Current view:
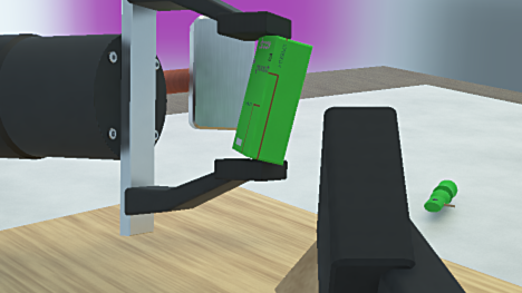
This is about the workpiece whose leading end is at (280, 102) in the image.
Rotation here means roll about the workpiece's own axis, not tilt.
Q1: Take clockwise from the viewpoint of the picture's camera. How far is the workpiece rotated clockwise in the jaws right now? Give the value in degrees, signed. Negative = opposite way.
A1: +11

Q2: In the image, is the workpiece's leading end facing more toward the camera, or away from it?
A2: Toward
